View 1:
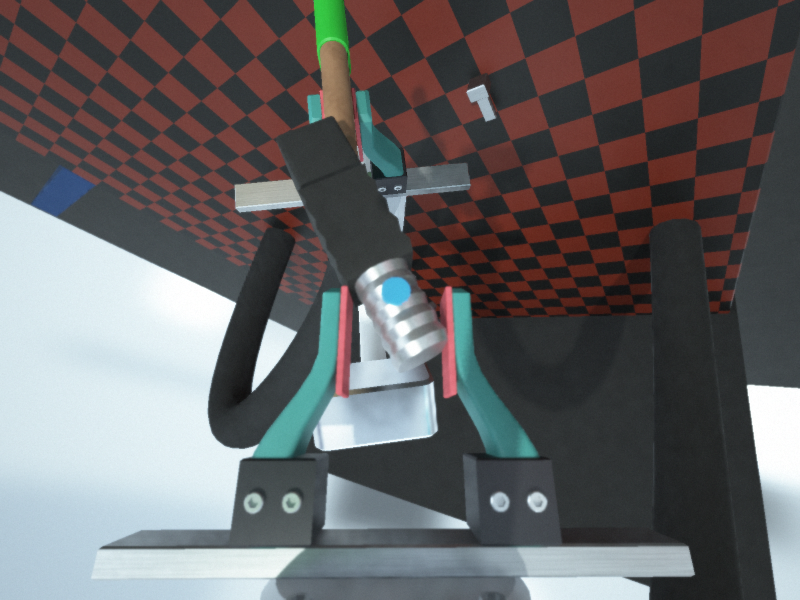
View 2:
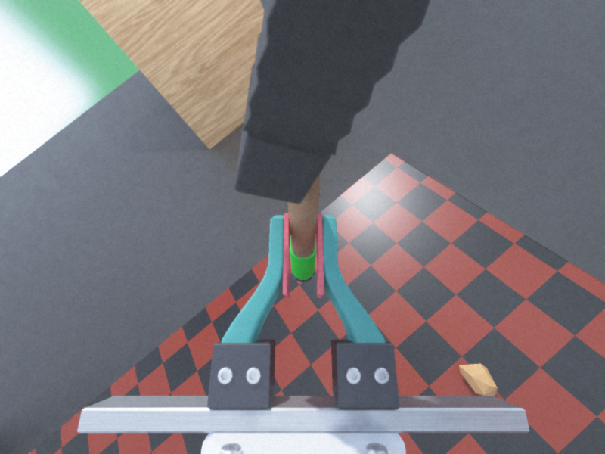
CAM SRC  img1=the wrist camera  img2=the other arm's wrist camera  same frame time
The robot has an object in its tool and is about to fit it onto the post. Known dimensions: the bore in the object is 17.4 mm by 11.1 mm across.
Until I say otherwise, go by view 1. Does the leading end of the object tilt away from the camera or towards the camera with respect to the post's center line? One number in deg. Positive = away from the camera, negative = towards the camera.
4

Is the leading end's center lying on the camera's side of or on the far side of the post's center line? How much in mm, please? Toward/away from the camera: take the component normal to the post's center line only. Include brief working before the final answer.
View 1: leading end at [313, 155], post at [342, 151]
View 2: leading end at [271, 163], post at [303, 179]
Let g be the gap along the axis, d the offset away from view 1's camera, and s the offset to the right in view 1
s ≈ -9.8 mm
In view 1 it looks 0.9 mm out along the axis: 0.74 g + 0.67 d + 0.03 s = 0.9
In view 2 it looks 4.7 mm out along the axis: 0.61 g - 0.79 d - 0.09 s = 4.7
Solving: g = 3.5 mm, d = -2.1 mm
Answer: 2.1 mm to the camera's side

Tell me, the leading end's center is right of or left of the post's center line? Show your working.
Leading end at [313, 155], post at [342, 151]
Gap along the axis ≈ 3.5 mm
Pushed straight on, it lands at [313, 147]
Its miss has a component of 29.5 px left
Scale that way ≈ 2.99 px/mm
Offset = 29.5 / 2.99 = 9.9 mm
Answer: left

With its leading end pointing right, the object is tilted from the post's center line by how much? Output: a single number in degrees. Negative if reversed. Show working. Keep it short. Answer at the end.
Leading end at [313, 155]
50 mm back along its center line: [380, 278]
If it were straight, that would be at [321, 296]
The difference has a component of 59.9 px right
At about 3.51 px/mm, that's 59.9 / 3.51 = 17.1 mm
Its back end leans asin(17.1 / 50) = 20° that way, so its leading end points left
Answer: -20

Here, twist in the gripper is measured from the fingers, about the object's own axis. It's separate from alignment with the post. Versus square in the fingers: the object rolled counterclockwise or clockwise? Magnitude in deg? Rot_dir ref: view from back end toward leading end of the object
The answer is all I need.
0°

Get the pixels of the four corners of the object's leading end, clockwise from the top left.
[274, 136], [333, 114], [345, 171], [296, 190]

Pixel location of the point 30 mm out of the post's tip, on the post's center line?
[349, 227]

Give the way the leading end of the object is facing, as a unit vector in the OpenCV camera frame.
[-0.46, -0.83, 0.31]

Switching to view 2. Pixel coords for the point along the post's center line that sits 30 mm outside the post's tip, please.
[303, 88]

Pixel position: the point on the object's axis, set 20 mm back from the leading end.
[292, 108]

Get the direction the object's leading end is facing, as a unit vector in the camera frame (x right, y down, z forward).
[-0.35, 0.45, 0.82]

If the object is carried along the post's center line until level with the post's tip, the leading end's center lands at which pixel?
[272, 171]

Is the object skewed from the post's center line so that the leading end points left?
yes

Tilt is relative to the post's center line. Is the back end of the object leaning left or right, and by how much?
Right, 20°
